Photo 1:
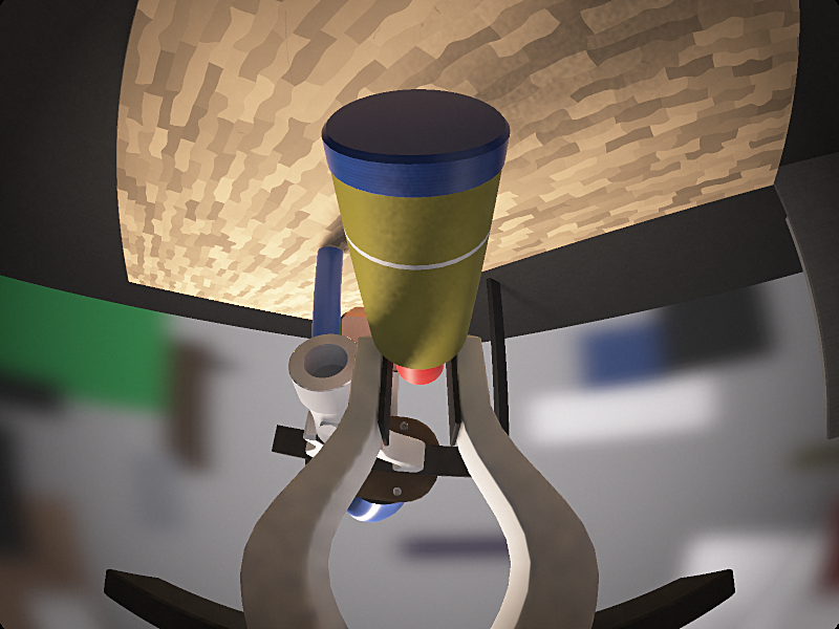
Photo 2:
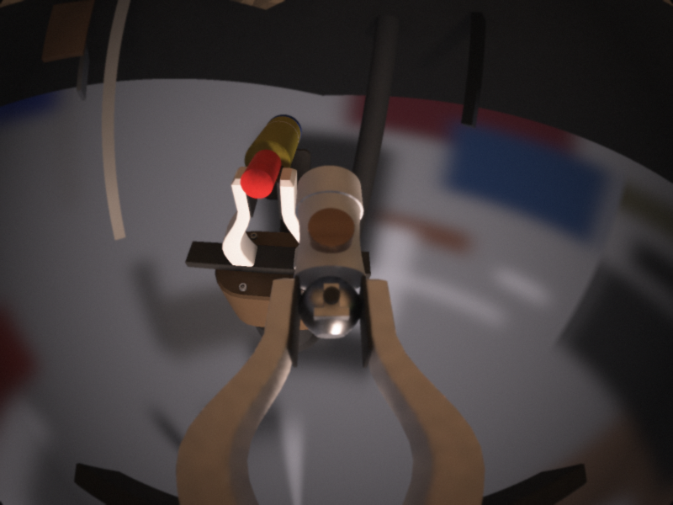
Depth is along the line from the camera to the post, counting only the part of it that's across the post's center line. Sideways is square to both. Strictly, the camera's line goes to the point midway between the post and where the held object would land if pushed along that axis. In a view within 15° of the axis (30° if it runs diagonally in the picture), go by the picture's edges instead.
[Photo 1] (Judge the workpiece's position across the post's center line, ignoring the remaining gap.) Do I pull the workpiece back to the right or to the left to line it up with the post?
right

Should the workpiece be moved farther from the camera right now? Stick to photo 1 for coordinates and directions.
No

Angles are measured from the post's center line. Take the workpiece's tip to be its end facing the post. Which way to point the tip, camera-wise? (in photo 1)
Toward the camera.

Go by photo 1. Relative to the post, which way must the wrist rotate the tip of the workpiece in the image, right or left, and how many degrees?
Left, 8.3 degrees

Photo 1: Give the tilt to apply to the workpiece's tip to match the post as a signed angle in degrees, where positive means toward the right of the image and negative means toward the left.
-8.3°
